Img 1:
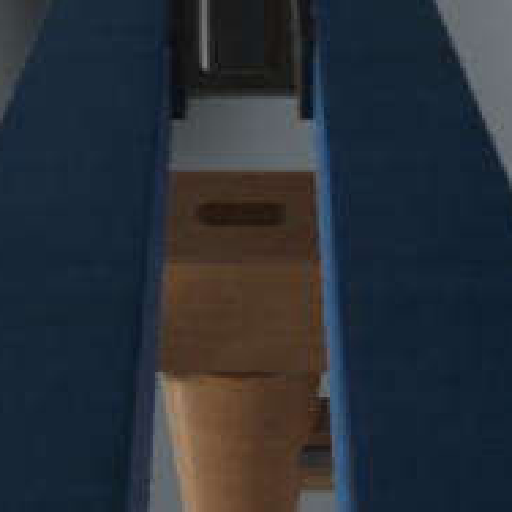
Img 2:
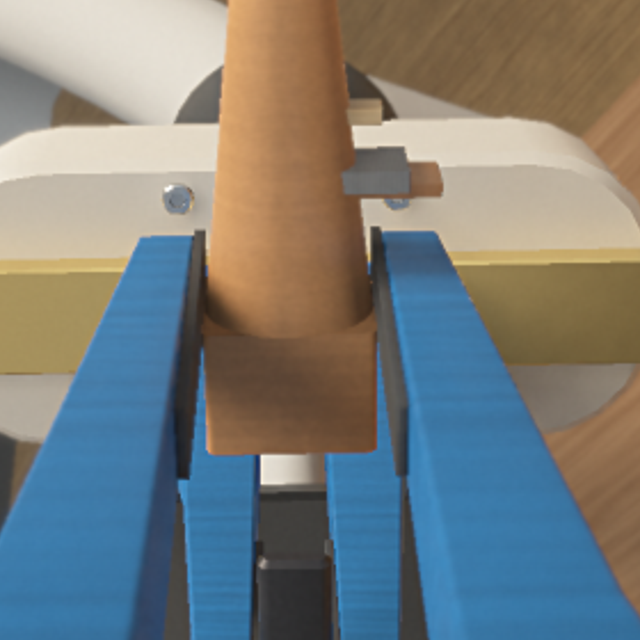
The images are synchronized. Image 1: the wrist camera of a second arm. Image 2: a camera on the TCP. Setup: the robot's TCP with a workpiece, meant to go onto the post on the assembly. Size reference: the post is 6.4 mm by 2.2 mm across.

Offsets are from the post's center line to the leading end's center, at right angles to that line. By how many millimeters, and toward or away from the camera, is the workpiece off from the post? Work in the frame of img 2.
5.1 mm away from the camera.

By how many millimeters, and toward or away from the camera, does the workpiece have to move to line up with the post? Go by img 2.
5.1 mm toward the camera.
